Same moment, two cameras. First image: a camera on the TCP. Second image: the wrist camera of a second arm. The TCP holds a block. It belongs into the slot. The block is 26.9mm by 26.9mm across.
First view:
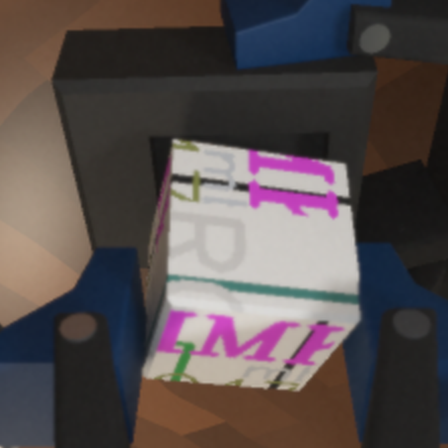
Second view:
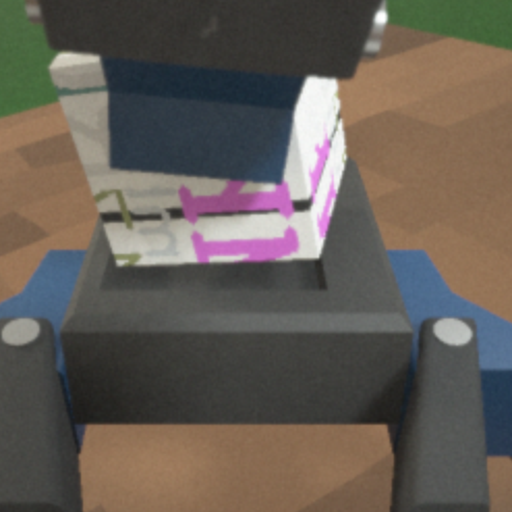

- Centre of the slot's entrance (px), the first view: [240, 201]
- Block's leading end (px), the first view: [240, 199]
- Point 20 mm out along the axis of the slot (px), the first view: [241, 287]
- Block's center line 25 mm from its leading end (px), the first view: [242, 333]
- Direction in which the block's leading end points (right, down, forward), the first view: [0.00, -0.86, 0.52]
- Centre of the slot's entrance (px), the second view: [216, 233]
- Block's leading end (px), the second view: [240, 213]
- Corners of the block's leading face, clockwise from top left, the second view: [184, 177], [340, 165], [314, 259], [127, 266]
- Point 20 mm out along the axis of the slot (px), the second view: [213, 97]
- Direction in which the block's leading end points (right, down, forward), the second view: [0.20, 0.82, 0.53]
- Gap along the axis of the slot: 3.3 mm
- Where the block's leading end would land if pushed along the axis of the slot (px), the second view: [240, 233]
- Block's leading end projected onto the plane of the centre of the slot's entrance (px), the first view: [240, 186]
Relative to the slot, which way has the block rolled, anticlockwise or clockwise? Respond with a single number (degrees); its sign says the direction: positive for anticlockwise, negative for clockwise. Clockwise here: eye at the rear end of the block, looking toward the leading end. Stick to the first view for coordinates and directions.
-14
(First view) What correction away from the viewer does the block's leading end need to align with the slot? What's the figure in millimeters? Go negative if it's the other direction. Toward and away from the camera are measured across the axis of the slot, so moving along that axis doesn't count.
3.5
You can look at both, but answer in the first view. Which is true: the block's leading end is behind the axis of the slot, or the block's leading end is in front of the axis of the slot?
In front
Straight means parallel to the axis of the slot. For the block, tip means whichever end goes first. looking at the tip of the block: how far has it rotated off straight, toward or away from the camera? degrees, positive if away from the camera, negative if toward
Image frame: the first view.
-12°
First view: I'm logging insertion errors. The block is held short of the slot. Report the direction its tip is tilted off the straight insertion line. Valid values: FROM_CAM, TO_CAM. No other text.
TO_CAM
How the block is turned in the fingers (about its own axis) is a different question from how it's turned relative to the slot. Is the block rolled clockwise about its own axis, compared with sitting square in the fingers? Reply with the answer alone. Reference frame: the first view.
Yes
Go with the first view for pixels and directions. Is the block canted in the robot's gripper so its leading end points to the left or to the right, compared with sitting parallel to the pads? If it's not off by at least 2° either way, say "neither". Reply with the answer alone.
neither
